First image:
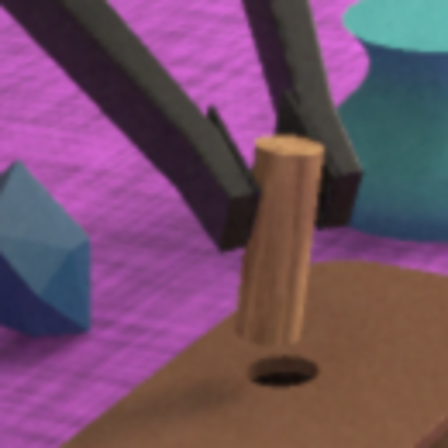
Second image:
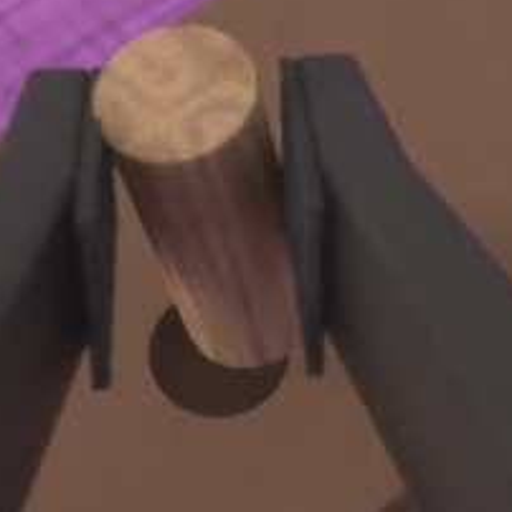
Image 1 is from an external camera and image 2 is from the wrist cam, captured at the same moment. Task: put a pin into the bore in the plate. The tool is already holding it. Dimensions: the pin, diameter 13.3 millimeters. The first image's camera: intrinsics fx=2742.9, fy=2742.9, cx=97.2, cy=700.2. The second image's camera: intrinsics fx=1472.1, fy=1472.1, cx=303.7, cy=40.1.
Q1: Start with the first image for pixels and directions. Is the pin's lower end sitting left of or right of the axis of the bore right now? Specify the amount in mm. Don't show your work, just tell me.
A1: 3 mm left
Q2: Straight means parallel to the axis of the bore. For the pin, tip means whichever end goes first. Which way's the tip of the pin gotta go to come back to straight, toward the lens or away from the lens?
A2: Away
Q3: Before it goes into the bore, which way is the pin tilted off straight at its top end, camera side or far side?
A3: Far side
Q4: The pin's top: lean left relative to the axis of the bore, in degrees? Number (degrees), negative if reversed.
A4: -7.9
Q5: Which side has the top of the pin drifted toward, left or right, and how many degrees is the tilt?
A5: Right, 7.9°
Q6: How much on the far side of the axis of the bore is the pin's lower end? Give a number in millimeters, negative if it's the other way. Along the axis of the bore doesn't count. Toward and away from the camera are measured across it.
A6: -2
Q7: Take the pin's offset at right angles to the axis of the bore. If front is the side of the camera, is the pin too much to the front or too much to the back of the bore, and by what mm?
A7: Too much to the front, 2 mm.
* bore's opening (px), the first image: (282, 371)
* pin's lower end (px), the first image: (266, 334)
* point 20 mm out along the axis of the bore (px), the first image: (279, 279)
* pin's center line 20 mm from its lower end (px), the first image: (278, 237)
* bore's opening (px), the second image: (219, 350)
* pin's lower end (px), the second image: (250, 306)
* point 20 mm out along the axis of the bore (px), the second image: (215, 255)
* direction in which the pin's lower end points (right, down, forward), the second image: [0.13, 0.59, 0.80]
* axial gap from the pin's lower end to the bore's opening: 9 mm
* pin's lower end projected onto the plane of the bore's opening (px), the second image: (250, 346)
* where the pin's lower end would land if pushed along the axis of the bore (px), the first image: (267, 375)
